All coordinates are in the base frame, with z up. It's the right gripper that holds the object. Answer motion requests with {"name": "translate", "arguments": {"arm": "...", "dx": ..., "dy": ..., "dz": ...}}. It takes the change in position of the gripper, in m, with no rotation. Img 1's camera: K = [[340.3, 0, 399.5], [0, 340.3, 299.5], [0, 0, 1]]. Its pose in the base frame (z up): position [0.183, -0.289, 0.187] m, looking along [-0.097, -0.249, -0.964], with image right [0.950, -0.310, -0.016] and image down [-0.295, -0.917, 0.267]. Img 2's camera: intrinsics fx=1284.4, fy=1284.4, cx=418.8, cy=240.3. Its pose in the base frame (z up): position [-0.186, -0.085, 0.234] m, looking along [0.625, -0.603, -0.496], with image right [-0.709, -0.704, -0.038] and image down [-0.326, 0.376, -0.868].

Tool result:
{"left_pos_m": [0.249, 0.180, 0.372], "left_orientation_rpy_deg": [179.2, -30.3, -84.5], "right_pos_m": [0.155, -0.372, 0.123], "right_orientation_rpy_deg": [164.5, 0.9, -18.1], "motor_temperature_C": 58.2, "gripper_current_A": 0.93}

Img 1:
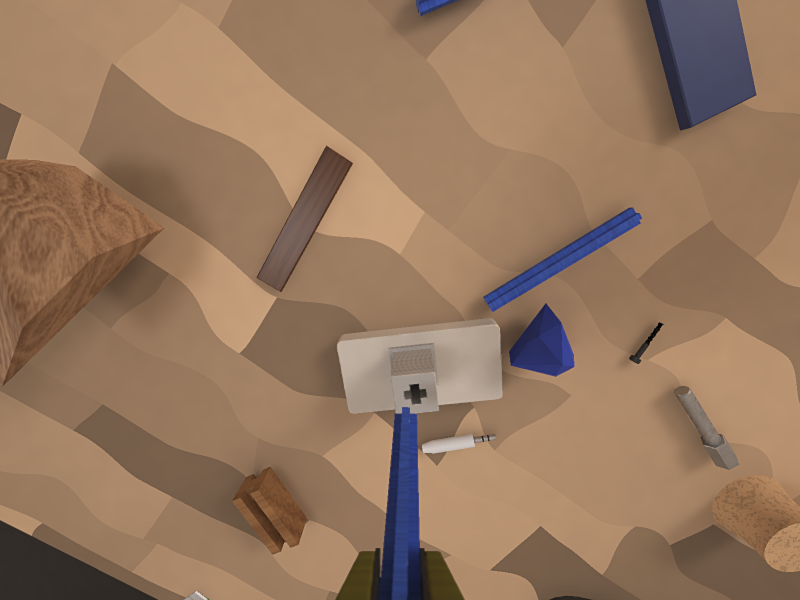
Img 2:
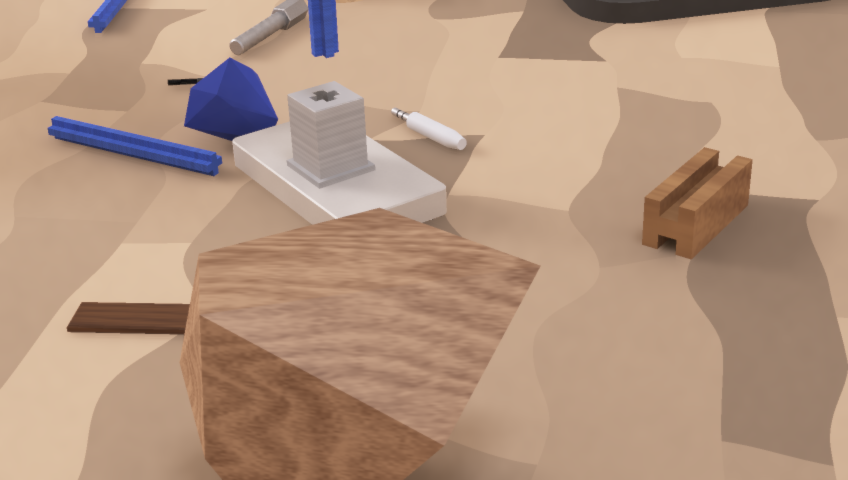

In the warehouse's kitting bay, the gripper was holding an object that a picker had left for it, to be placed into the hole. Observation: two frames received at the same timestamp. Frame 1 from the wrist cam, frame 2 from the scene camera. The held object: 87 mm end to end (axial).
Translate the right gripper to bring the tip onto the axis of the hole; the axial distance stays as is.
{"name": "translate", "arguments": {"arm": "right", "dx": 0.004, "dy": -0.002, "dz": 0.000}}
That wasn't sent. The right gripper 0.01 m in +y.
{"name": "translate", "arguments": {"arm": "right", "dx": 0.000, "dy": 0.010, "dz": 0.000}}
